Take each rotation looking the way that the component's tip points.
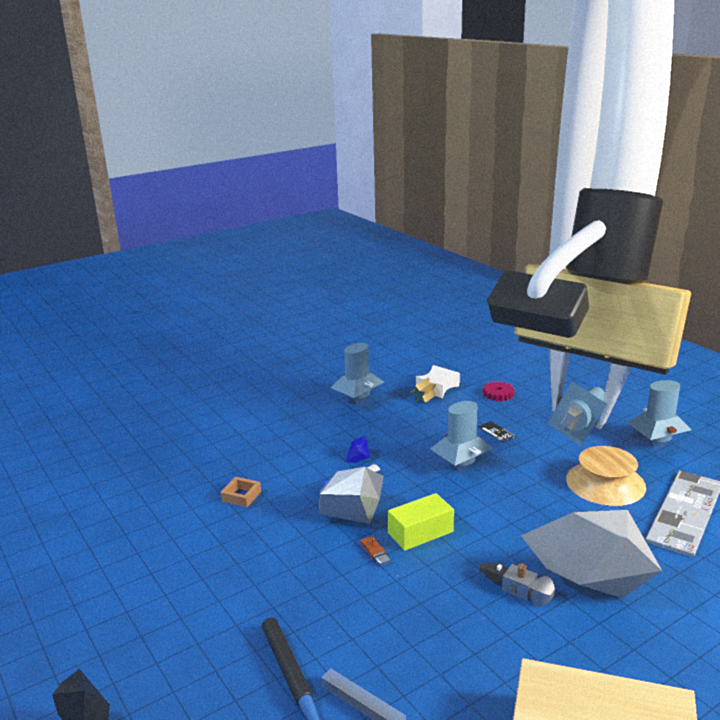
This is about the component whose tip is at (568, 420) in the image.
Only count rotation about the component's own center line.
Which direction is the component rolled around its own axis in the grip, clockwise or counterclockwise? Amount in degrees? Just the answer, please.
Counterclockwise, 20°
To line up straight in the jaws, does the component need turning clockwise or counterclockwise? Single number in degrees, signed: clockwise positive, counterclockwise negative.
20
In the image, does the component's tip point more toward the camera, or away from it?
Toward
